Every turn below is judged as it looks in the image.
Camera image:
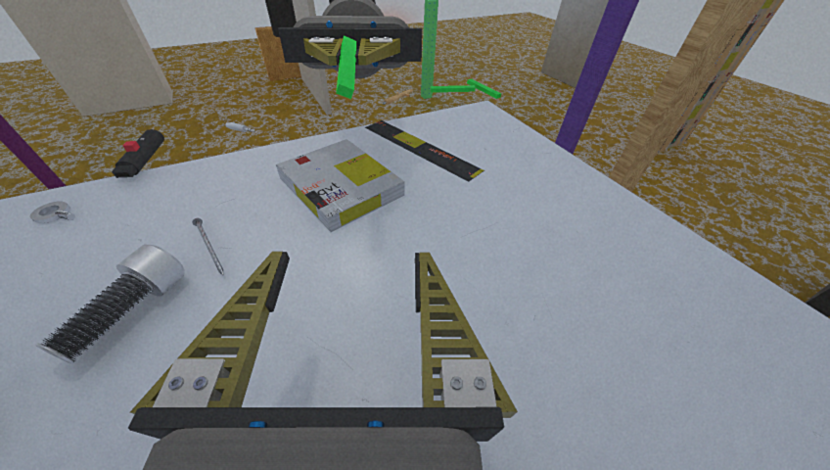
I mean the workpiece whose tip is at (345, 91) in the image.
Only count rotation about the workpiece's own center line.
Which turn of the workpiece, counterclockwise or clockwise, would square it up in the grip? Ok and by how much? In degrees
23 degrees counterclockwise
